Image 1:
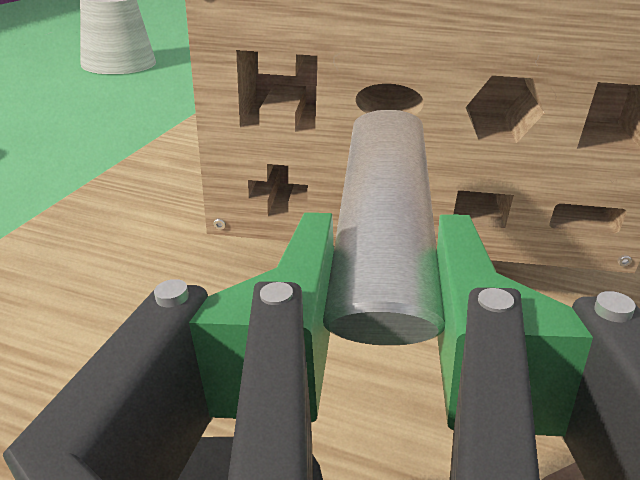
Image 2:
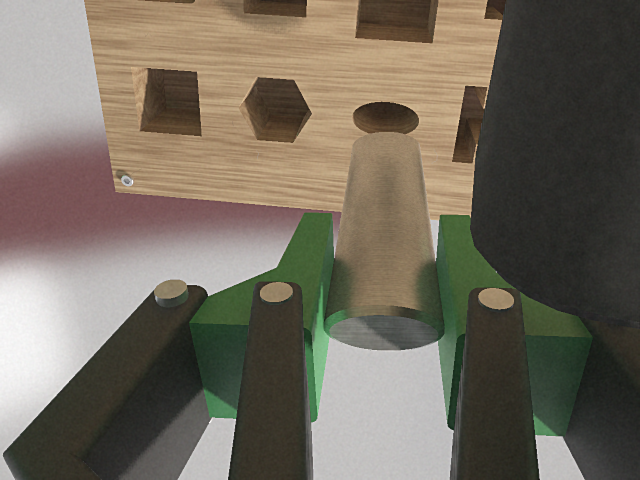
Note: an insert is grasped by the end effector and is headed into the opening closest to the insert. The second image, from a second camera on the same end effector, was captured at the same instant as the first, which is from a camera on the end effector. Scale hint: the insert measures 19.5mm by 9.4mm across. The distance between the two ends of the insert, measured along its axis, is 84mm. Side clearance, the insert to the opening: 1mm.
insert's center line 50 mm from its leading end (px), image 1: [385, 216]
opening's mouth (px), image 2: [385, 119]
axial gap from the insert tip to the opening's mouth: 21.4 mm
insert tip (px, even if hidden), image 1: [387, 124]
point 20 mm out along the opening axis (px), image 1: [389, 125]
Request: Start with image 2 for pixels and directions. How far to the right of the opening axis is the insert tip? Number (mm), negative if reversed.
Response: 0.3
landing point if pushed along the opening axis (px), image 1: [388, 98]
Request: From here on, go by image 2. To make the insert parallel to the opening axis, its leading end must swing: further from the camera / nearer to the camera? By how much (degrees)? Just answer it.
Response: nearer, 1°
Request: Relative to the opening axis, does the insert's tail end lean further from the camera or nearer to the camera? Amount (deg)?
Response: nearer, 1°
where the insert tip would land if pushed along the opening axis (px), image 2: [386, 122]
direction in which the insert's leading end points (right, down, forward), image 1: [0.10, -0.55, 0.83]
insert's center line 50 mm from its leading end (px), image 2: [384, 229]
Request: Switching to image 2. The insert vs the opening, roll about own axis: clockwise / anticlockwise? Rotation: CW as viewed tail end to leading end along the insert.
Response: anticlockwise
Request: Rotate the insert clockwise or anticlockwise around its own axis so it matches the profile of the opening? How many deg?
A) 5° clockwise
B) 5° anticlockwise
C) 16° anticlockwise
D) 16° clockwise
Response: A
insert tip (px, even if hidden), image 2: [386, 146]
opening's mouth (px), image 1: [389, 101]
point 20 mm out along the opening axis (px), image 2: [385, 141]
